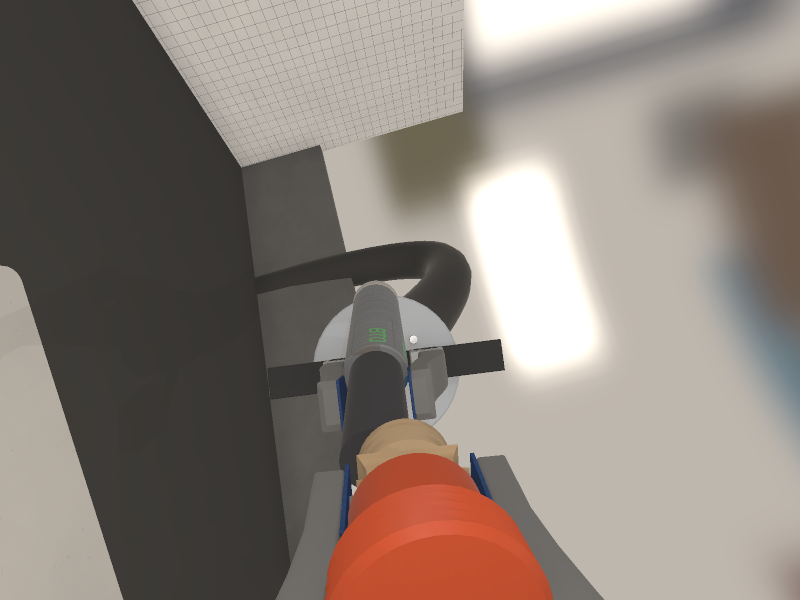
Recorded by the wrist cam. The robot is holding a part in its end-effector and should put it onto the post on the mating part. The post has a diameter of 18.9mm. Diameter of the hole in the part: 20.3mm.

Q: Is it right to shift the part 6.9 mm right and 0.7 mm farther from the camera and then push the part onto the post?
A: No. That move goes the wrong way. Tilt the part's tail end 3.0° left and 10.4° farther from the camera, pivoting on its leading end. Move the part 6.9 mm left and 0.7 mm farther from the camera. Then slide it straight on.
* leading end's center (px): [404, 462]
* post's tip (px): [376, 460]
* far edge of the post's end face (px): [378, 491]
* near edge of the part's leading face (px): [401, 418]
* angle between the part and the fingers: 7.2°
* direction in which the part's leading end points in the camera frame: [-0.10, -0.12, 0.99]
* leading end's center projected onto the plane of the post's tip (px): [403, 456]
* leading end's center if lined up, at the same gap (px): [376, 466]
